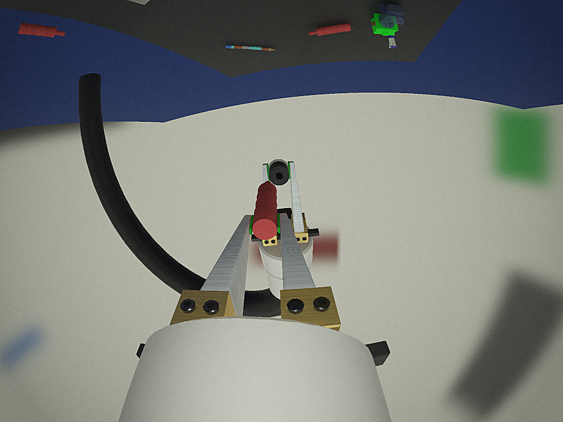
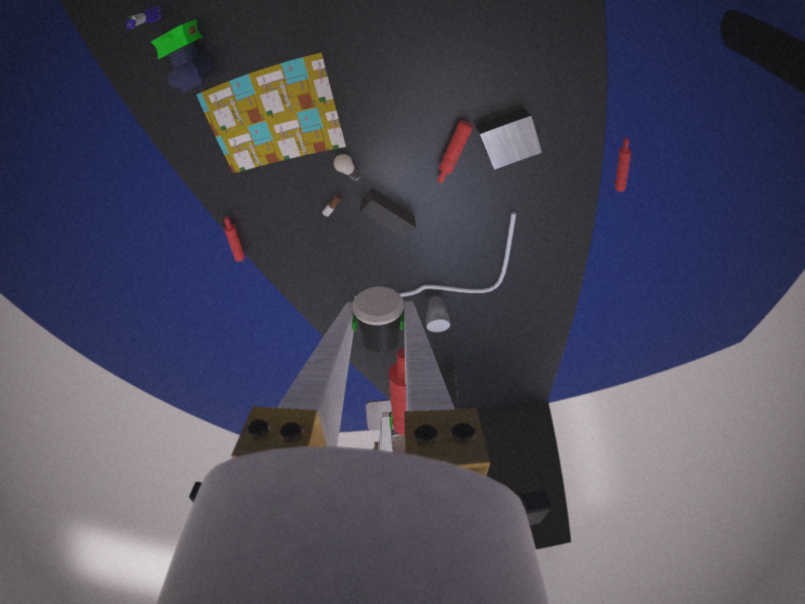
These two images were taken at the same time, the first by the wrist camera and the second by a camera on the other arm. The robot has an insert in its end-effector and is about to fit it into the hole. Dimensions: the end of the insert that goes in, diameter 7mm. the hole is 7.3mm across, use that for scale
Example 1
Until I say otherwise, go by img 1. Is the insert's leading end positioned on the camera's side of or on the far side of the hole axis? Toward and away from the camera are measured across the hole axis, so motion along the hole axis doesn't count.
far side
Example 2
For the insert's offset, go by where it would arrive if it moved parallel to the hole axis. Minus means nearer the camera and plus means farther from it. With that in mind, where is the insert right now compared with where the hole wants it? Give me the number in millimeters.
+6 mm
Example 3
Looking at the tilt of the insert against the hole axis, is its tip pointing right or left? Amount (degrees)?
0 degrees
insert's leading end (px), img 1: [267, 184]
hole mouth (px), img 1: [279, 176]
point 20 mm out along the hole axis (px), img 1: [279, 183]
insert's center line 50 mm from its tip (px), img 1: [266, 207]
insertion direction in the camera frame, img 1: [-0.03, -0.44, 0.90]
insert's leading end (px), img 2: [403, 353]
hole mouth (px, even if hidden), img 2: [380, 336]
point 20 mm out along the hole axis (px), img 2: [382, 361]
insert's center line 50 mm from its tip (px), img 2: [404, 403]
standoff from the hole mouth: 7 mm
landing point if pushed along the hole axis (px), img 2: [403, 343]
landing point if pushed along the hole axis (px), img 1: [267, 181]
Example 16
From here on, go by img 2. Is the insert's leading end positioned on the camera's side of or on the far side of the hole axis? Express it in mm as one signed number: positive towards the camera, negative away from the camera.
5
